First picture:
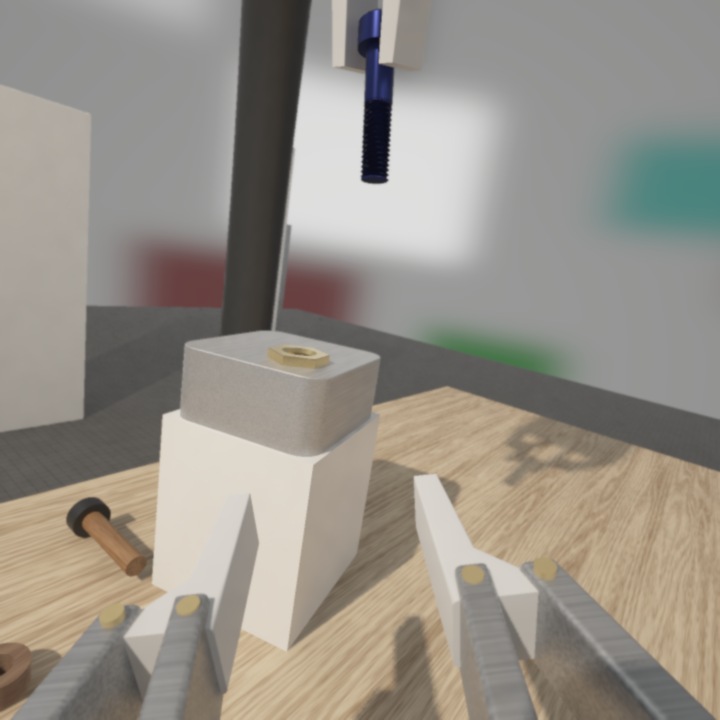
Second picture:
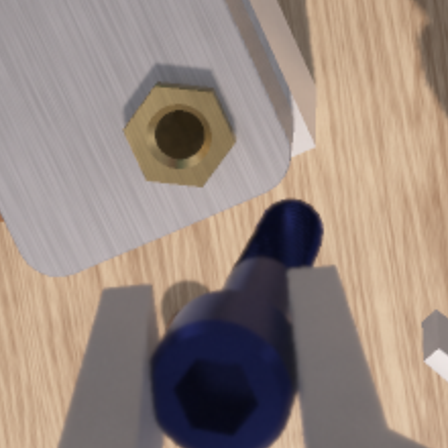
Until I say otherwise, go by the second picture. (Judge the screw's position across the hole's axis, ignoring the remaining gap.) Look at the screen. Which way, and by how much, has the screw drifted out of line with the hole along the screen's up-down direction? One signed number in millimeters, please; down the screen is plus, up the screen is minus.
-2.2 mm
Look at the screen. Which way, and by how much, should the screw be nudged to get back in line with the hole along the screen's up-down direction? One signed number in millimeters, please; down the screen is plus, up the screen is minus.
+2.2 mm
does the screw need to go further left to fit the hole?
yes
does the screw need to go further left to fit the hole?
yes
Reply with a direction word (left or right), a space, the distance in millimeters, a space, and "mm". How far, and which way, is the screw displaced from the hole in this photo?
right 31.9 mm
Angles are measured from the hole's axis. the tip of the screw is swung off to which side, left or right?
right
